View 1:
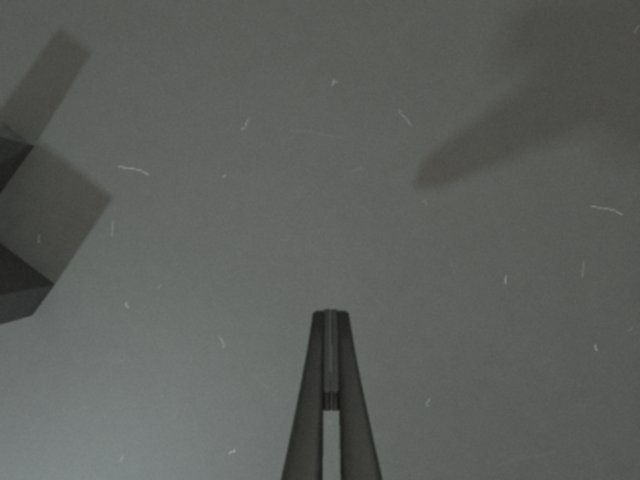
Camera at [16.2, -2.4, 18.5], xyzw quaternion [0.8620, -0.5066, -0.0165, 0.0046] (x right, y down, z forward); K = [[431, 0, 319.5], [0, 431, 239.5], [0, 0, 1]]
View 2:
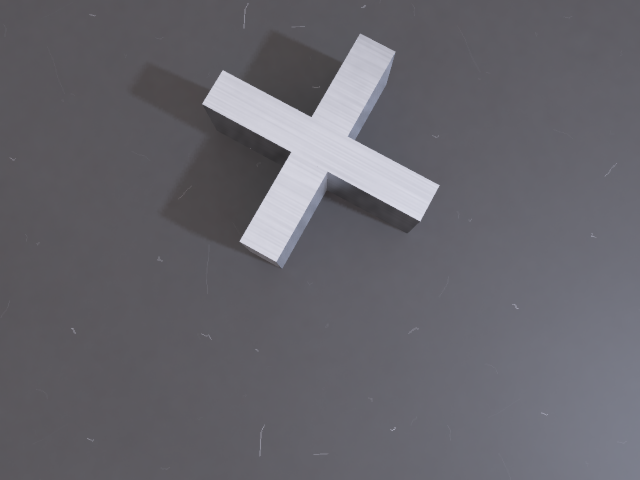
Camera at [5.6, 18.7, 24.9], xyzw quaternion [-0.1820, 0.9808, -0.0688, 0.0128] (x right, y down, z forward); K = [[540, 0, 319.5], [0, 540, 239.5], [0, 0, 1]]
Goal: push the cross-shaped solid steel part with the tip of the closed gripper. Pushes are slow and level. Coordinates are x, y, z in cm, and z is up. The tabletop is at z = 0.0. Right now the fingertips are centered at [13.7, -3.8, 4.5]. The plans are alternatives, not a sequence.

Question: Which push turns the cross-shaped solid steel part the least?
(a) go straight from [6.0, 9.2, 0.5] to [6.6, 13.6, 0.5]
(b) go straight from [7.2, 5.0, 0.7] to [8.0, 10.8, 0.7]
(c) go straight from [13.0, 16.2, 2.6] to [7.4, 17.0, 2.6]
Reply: (b)

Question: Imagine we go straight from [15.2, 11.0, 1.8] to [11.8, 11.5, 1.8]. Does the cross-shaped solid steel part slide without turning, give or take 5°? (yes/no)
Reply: yes
